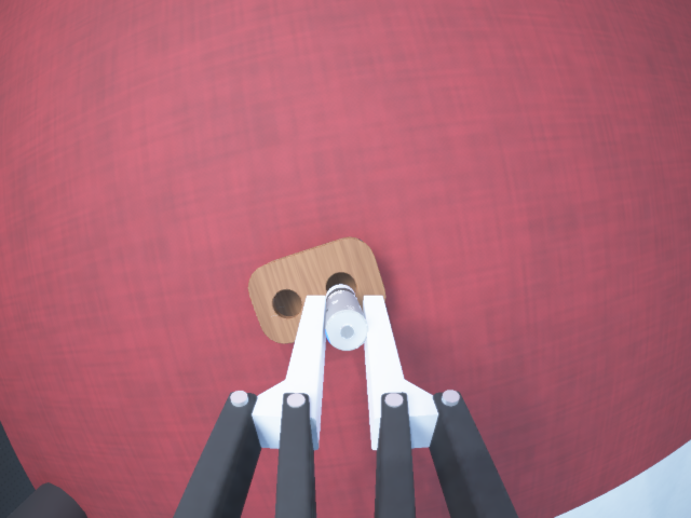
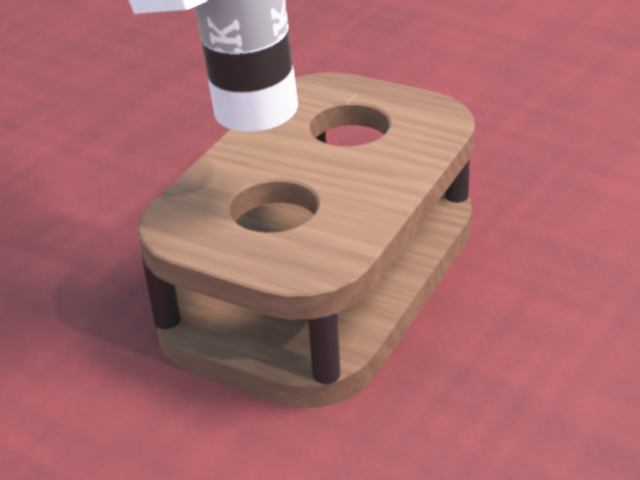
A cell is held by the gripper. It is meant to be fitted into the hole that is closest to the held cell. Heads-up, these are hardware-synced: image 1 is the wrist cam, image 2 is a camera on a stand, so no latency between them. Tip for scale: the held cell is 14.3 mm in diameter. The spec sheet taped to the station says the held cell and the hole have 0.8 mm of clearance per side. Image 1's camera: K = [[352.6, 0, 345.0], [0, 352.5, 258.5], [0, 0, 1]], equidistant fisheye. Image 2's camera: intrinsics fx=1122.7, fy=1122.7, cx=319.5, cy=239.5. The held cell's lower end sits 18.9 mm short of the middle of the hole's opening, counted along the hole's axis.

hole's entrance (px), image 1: [341, 287]
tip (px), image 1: [340, 299]
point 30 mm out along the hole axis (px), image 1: [340, 299]
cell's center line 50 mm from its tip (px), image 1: [347, 330]
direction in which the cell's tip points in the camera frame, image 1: [-0.05, -0.10, 0.99]
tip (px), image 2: [256, 109]
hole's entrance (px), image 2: [273, 204]
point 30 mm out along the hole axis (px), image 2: [259, 56]
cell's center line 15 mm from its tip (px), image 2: [244, 32]
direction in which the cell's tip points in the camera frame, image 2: [0.09, 0.77, 0.63]
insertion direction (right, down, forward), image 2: [0.05, 0.79, 0.61]
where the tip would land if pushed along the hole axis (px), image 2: [265, 199]
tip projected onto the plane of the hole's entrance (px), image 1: [341, 291]
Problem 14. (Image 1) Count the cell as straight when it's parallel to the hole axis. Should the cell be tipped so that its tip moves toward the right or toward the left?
Its tip should move toward the right.
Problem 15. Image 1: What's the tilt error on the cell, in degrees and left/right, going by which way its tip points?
3° left
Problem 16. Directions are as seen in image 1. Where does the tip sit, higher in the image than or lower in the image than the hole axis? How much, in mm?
lower, 2 mm
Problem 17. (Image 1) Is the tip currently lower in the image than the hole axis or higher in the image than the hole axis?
lower
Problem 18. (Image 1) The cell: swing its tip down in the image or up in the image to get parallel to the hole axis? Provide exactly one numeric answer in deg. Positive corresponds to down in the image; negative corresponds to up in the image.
0
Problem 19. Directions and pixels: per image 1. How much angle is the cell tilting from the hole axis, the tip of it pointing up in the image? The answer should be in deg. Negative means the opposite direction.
0
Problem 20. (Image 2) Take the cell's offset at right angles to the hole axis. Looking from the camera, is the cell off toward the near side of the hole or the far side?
Far side
